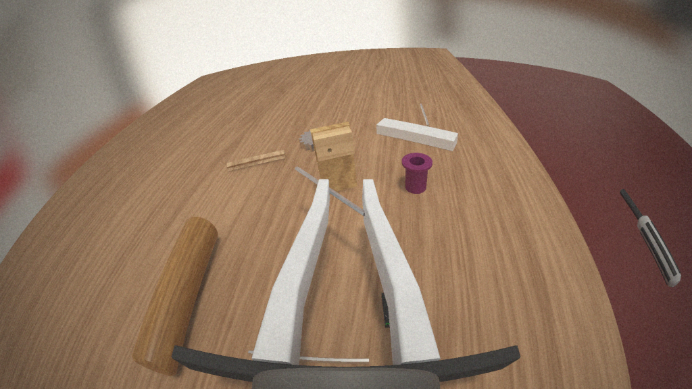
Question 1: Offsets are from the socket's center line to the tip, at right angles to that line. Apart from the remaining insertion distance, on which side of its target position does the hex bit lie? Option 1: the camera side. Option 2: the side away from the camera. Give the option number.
2
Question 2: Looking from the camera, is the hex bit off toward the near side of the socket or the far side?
Far side
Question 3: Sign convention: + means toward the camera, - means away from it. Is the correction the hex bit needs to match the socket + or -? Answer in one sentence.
The correction is +.
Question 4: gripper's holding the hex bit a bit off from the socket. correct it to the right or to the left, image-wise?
to the right
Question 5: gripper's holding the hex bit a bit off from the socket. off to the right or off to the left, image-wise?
to the left
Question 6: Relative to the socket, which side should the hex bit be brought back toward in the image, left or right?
Right
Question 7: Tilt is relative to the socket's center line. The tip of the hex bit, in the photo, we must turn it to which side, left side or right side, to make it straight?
right
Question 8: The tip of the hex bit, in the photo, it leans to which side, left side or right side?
left
